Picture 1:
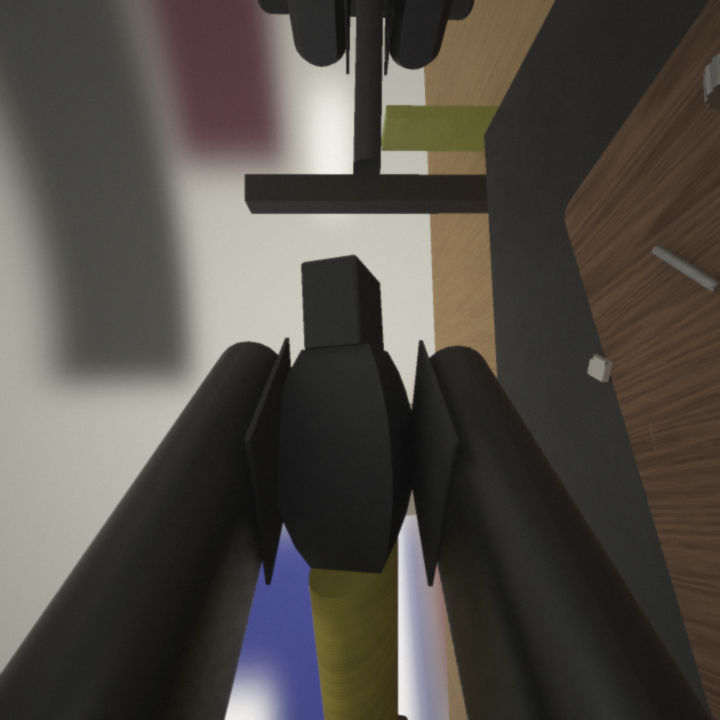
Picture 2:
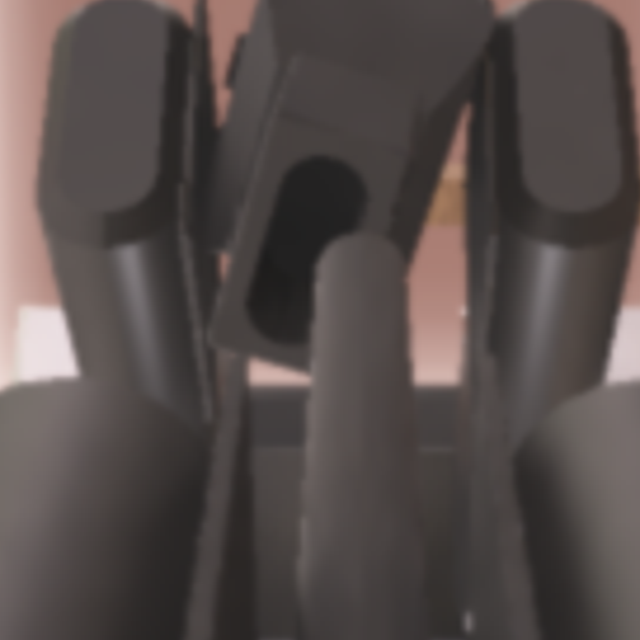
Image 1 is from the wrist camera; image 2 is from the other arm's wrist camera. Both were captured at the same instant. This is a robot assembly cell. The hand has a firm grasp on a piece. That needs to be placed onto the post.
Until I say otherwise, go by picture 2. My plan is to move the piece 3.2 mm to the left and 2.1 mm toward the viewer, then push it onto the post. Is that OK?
No. That move goes the wrong way. Swing the piece's tail end 4.0 deg to the left, pivoting on its leading end. Turn it 16.8 deg clockwise, as seen from its tail end. Shift the piece 3.2 mm to the right and 2.1 mm toward the viewer. Then guide it straight on.

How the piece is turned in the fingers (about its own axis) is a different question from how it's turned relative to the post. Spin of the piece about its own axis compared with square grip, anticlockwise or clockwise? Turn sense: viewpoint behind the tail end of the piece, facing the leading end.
Anticlockwise
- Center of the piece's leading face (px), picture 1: [344, 273]
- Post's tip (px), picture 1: [366, 178]
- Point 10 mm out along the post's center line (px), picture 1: [365, 236]
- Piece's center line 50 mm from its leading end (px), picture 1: [360, 602]
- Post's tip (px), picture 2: [362, 340]
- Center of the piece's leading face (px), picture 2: [305, 253]
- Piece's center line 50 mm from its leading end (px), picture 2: [364, 34]
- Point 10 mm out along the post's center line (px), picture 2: [362, 265]
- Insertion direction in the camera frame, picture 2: [0.00, 0.44, -0.90]
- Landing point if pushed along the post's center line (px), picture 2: [296, 376]
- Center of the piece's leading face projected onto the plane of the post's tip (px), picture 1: [346, 171]

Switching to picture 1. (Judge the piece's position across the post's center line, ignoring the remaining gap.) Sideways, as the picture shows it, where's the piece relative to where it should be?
Too far left

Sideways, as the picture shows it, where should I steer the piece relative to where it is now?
Further right
